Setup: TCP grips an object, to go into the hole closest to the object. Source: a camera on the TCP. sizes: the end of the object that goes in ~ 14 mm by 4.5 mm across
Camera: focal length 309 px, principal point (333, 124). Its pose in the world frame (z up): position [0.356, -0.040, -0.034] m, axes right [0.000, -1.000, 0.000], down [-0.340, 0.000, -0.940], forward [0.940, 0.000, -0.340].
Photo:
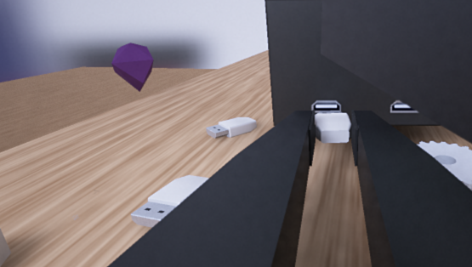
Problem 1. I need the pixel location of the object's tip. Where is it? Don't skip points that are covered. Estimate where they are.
(330, 114)
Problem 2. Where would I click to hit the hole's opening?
(326, 106)
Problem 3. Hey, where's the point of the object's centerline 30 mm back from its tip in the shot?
(334, 136)
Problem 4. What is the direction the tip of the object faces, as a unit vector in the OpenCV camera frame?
[-0.08, -0.34, 0.94]
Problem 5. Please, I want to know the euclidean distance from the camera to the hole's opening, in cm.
16.7 cm
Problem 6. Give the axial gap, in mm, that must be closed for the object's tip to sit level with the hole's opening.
8.1 mm
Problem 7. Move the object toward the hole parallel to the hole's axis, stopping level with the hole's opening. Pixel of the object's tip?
(330, 110)
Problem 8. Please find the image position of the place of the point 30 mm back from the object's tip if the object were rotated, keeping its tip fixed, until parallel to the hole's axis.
(329, 136)
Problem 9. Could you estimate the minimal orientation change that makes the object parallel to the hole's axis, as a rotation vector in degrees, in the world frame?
[0, 0, -5]
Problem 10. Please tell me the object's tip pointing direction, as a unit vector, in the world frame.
[1.00, 0.08, 0.00]
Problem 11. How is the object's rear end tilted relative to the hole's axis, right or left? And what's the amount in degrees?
Right, 5 deg
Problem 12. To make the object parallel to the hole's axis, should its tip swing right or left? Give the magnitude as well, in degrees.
Right, 5 deg
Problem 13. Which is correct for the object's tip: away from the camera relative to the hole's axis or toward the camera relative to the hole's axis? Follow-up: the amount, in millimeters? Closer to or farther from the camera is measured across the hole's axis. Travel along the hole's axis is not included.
Away, 1.8 mm
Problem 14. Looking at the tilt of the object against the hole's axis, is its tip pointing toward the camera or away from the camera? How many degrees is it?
0 deg
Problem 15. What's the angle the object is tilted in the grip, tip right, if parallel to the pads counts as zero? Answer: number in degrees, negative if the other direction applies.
-5
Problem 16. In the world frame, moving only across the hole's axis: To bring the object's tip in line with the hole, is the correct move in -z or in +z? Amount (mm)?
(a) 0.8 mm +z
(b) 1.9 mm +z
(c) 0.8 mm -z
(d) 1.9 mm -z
b
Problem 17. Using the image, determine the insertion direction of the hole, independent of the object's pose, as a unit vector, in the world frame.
[1.00, 0.00, 0.00]
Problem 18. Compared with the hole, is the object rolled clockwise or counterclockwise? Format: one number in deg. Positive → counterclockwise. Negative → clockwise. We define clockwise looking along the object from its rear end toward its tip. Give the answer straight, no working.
0
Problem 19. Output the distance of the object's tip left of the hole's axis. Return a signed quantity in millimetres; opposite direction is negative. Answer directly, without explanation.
-2.1
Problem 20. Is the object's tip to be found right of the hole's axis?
Yes
